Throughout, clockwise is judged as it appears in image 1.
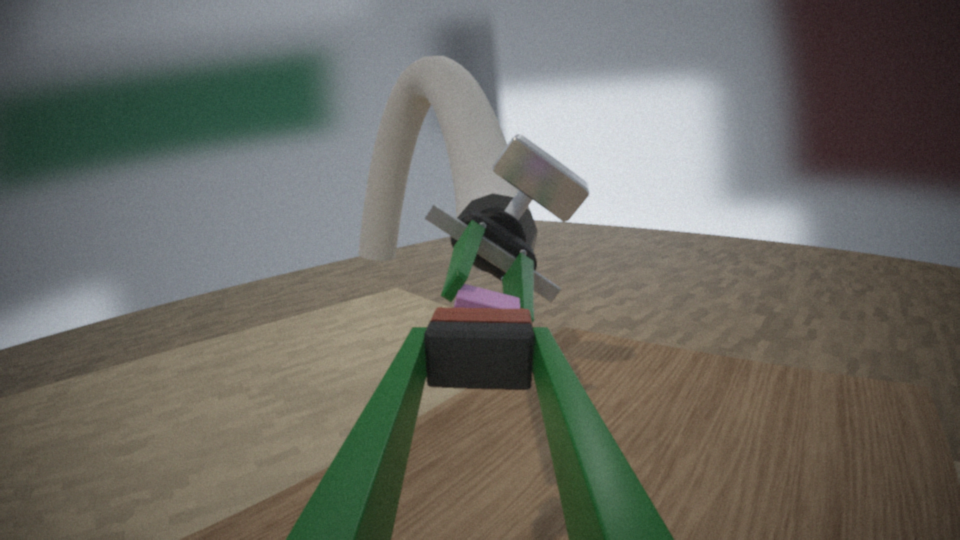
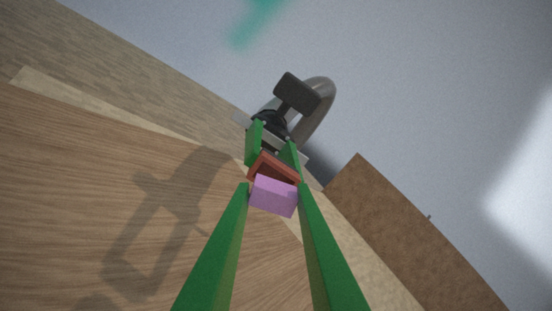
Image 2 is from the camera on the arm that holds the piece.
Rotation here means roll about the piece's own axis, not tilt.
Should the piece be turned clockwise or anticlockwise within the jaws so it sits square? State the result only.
clockwise
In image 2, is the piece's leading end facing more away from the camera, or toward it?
away
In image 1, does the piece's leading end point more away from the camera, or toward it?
toward
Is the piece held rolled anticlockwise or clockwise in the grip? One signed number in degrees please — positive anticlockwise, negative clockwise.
19
